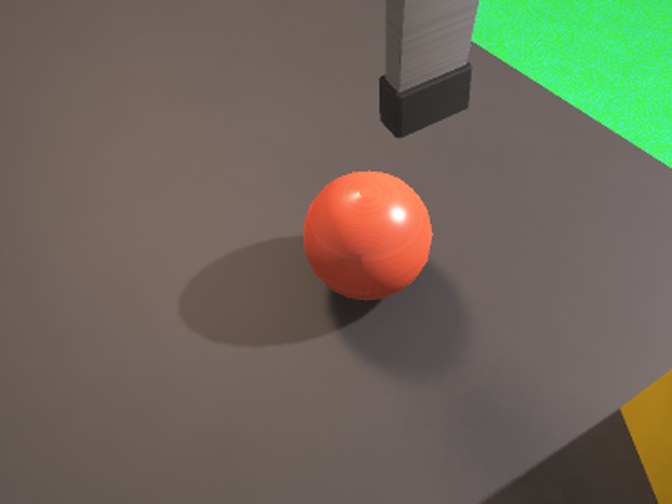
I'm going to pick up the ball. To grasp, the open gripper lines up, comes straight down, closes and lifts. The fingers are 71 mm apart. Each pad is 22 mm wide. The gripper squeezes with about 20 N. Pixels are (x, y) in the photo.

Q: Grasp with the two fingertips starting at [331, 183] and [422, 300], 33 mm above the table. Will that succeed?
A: Yes
